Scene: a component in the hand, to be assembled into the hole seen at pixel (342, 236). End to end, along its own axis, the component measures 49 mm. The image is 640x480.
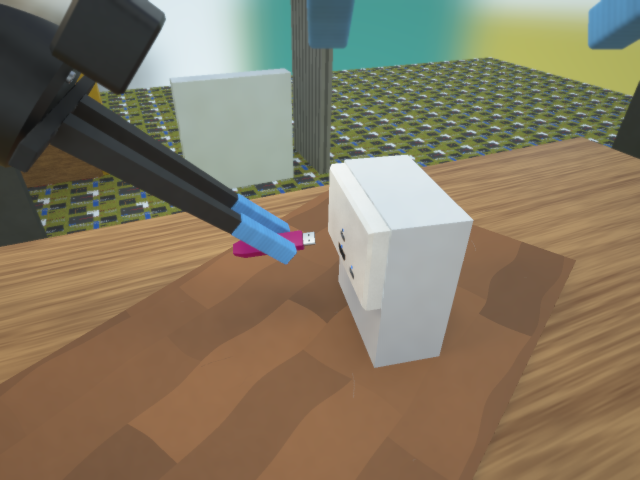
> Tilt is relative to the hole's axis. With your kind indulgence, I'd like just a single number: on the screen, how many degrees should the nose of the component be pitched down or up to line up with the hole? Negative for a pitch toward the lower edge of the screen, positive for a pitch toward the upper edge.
-2°
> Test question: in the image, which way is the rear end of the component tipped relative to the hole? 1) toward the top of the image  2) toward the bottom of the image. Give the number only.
2
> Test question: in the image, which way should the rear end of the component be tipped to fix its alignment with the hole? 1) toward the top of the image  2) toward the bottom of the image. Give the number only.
1
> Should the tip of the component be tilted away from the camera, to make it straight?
Yes
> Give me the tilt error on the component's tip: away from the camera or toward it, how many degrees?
Toward the camera, 16°
